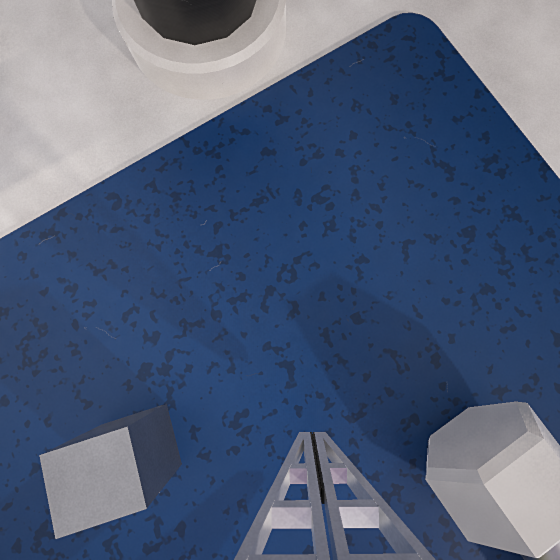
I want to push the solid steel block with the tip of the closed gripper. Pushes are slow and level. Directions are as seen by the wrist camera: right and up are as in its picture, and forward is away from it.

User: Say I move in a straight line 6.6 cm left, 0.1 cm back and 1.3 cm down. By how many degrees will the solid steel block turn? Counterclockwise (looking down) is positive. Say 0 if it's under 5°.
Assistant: -27

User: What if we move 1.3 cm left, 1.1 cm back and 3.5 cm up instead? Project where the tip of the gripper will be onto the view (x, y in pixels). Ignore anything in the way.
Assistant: [278, 356]
